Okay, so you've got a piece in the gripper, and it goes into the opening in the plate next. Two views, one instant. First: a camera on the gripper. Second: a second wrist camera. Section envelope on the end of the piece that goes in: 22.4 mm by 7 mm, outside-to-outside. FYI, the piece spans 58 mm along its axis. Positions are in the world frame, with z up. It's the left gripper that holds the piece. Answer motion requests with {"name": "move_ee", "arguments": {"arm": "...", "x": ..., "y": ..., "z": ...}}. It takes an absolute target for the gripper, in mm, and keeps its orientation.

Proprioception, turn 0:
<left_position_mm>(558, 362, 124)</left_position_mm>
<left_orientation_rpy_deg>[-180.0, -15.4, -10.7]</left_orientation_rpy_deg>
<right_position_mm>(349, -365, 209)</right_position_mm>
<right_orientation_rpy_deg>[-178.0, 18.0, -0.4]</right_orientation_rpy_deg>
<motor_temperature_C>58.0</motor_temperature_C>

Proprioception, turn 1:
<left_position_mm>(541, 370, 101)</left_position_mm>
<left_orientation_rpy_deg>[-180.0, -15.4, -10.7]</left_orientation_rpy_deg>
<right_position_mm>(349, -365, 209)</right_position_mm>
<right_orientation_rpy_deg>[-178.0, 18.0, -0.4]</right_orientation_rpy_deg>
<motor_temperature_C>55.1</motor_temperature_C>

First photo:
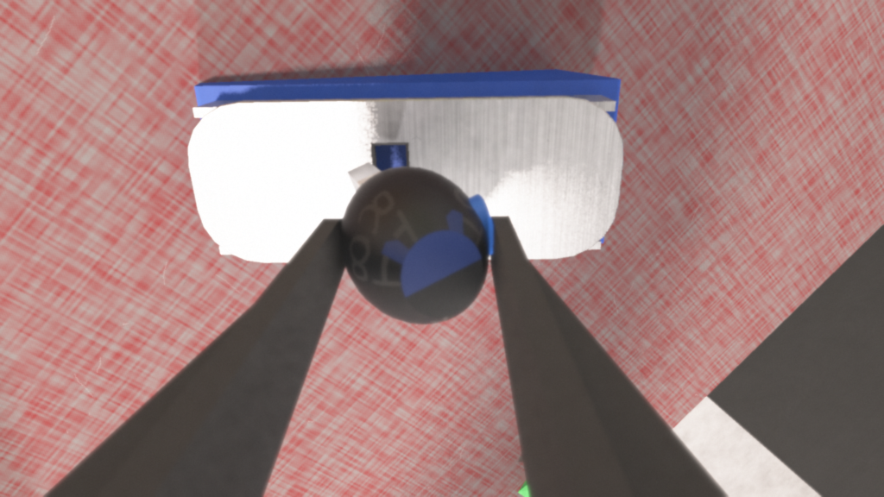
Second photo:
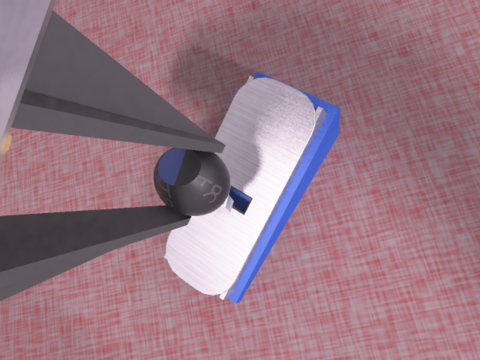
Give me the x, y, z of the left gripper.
(541, 370, 101)
